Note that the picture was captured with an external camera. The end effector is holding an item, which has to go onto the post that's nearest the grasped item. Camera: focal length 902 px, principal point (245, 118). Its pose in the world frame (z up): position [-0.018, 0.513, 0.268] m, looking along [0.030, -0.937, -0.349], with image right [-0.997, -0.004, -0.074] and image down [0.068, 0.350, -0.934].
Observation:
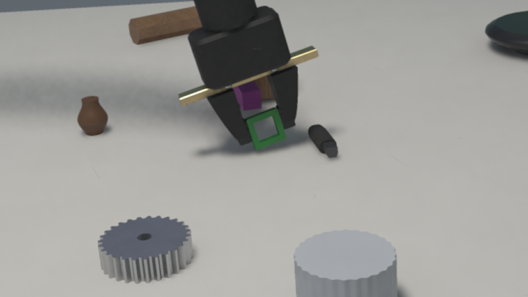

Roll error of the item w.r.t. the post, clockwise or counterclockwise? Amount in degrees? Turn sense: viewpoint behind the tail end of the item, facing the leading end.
counterclockwise, 12.7°

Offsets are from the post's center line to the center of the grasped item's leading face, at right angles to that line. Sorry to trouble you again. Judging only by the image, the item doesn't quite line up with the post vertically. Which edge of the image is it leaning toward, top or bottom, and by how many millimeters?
Bottom, 5.2 mm

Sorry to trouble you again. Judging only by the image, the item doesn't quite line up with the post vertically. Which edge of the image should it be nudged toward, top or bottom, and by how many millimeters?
Top, 5.2 mm

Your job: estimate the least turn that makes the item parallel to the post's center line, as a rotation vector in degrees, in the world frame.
[-6, -1, -2]

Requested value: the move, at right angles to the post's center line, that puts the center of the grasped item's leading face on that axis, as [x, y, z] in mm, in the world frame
[-1.1, -0.2, 5.2]

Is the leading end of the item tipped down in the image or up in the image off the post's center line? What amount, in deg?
down, 6.1°

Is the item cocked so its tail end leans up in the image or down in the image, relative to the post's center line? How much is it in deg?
up, 6.1°

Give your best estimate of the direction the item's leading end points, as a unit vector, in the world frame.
[0.25, -0.96, -0.10]

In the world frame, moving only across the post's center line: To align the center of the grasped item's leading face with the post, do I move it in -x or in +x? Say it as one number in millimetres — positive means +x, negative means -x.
-1.1
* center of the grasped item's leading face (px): (264, 127)
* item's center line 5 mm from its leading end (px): (266, 129)
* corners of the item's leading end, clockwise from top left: (244, 118), (275, 106), (284, 136), (254, 148)
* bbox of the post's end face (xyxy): [241, 90, 261, 111]
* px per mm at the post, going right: 1.3
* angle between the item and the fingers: 85.9°
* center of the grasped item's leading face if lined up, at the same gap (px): (265, 120)
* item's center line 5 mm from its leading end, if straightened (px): (266, 129)
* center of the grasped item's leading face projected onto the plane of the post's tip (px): (251, 107)
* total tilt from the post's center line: 6.4°
